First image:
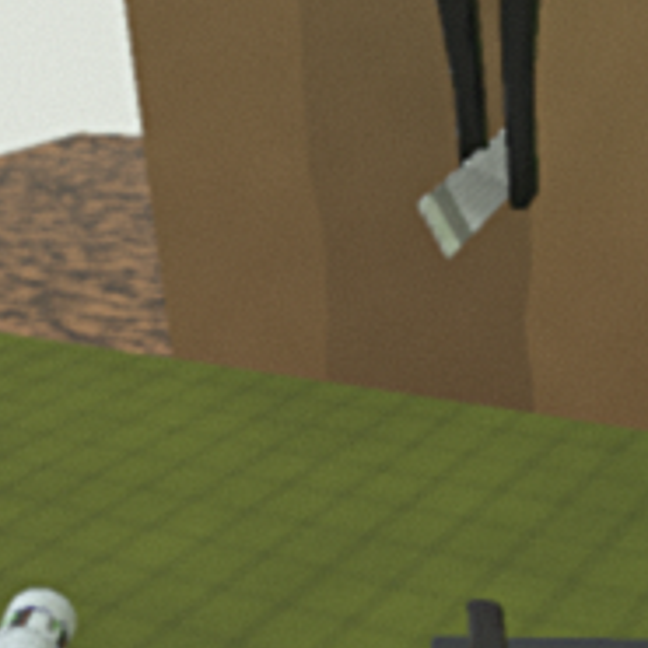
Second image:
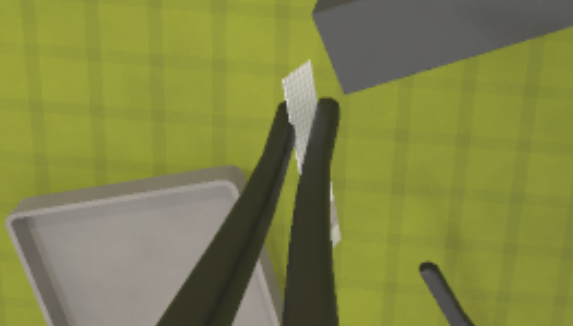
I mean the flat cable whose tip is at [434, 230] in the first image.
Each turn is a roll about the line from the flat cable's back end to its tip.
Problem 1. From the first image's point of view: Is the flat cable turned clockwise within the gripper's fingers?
no
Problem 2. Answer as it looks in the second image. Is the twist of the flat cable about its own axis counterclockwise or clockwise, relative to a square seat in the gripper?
clockwise
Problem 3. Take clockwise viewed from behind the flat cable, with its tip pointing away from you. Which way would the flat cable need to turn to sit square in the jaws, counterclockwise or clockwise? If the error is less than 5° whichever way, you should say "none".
counterclockwise
